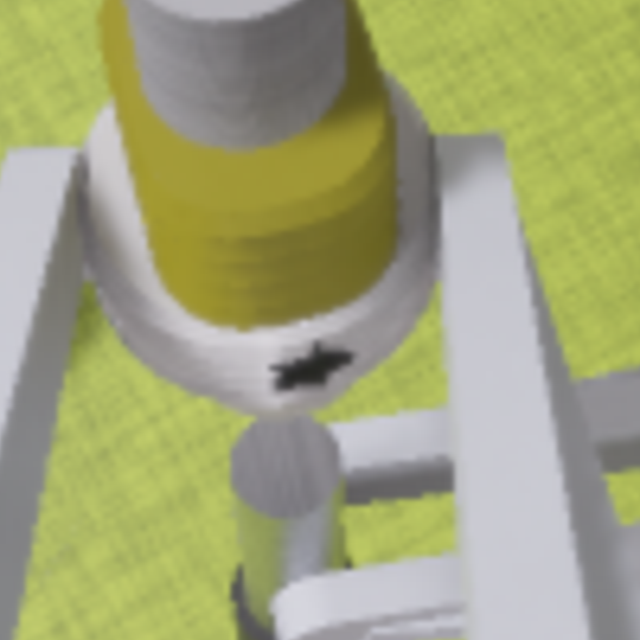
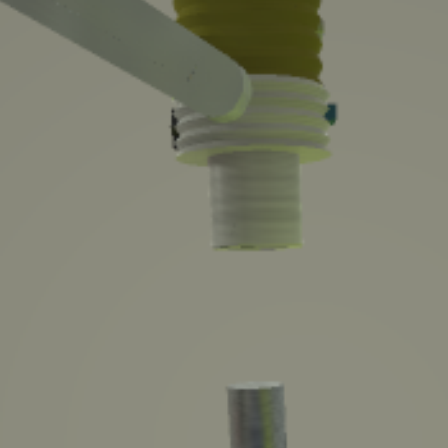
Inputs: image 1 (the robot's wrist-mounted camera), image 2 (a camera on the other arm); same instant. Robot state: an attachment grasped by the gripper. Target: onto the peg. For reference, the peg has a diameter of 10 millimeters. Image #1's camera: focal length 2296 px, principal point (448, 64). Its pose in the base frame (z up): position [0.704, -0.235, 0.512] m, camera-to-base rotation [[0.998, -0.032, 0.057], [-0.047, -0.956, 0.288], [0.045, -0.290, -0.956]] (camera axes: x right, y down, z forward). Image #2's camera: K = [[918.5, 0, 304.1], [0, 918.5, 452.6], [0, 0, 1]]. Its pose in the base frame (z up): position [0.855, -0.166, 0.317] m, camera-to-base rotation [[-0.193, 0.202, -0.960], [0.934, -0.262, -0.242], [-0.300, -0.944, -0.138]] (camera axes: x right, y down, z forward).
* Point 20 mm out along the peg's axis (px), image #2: (249, 268)

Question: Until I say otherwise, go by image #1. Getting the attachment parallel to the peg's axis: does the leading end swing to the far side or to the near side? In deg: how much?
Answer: 0°
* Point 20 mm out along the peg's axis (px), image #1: (278, 368)
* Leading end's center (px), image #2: (257, 248)
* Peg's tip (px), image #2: (255, 385)
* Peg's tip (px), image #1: (285, 464)
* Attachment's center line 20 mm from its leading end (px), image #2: (252, 125)
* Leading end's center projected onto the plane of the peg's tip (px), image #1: (286, 446)

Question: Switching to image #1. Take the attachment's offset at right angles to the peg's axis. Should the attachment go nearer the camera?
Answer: Yes
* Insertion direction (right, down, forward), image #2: [0.04, 0.98, 0.20]
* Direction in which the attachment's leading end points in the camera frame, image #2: [0.03, 0.98, 0.17]
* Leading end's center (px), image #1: (278, 331)
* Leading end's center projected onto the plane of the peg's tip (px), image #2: (264, 384)
